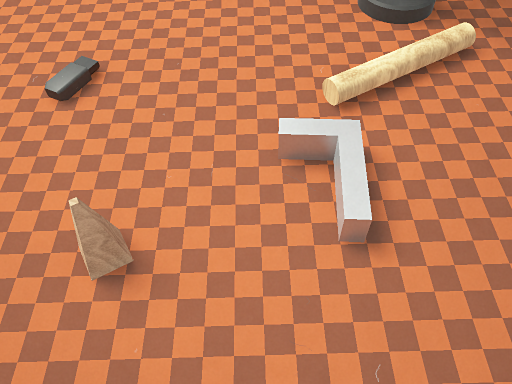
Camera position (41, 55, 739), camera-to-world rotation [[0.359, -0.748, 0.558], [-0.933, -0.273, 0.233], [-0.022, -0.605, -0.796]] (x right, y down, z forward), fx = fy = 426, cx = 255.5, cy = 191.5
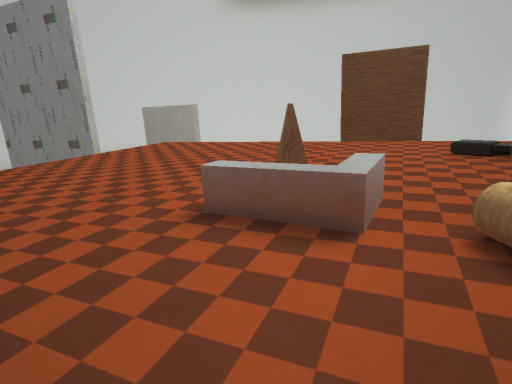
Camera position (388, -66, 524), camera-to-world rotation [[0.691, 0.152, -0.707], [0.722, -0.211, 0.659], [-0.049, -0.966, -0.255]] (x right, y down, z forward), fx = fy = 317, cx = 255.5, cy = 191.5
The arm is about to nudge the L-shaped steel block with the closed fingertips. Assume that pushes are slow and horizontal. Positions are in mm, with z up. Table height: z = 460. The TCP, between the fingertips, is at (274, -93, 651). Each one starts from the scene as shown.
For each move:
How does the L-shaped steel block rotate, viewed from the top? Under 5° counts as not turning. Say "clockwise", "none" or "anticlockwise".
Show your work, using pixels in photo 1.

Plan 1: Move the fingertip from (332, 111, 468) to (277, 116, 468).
Center of mass: (335, 164)
Path: (319, 116) to (296, 157)
Looking along the push, its line passes 34 mm right of the center of mass.
Pushing on the right turns it counterclockwise.
Answer: anticlockwise

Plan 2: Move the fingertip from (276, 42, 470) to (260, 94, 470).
Center of mass: (335, 164)
Path: (383, 179) to (315, 177)
Looking along the push, its line passes 10 mm left of the center of mass.
Pushing on the left turns it clockwise.
Answer: clockwise

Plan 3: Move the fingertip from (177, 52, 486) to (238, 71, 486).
Center of mass: (335, 164)
Path: (345, 271) to (340, 194)
The line of the push goes through the center of mass.
That leaves almost no lever to turn it.
Answer: none
